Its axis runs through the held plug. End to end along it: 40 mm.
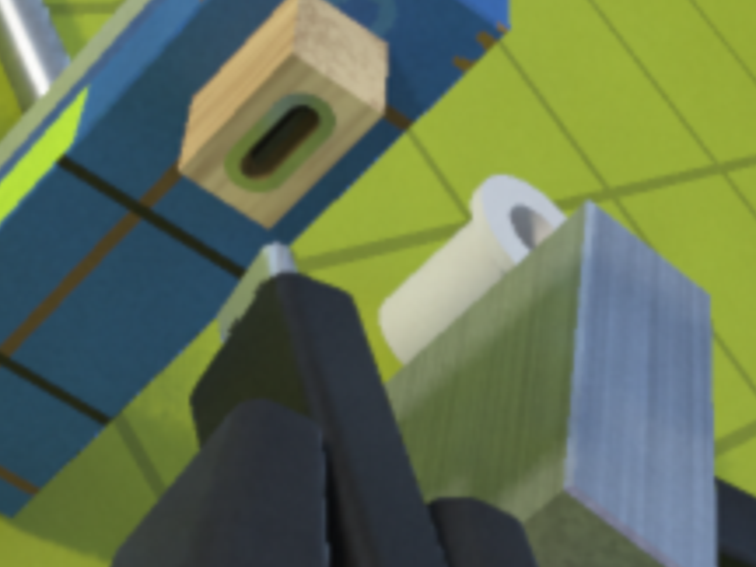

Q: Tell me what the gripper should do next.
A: Tilt the held plug's rear end 14.5 degrees to the left and 5.4 degrees away from the viewer, pivoting on its tip. Twist it 5.3 degrees clockwise, as seen from its rear end. Shift the held plug 4 mm toward the viewer. Then slide it straight in.
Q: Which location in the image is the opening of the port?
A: [279, 143]
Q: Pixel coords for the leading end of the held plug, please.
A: [253, 285]
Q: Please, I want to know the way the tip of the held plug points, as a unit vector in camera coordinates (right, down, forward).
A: [-0.22, -0.42, 0.88]
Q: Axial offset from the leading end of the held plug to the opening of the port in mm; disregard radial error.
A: 13 mm
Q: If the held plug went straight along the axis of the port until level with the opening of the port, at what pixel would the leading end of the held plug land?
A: [268, 178]
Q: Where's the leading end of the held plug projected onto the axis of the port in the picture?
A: [265, 249]
